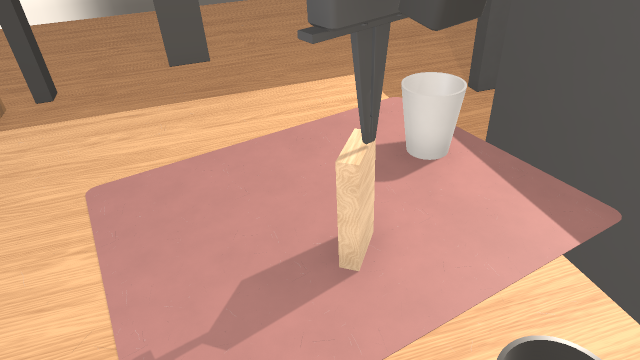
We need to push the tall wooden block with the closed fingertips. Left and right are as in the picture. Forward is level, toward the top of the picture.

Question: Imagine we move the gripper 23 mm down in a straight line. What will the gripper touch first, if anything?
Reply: The tall wooden block
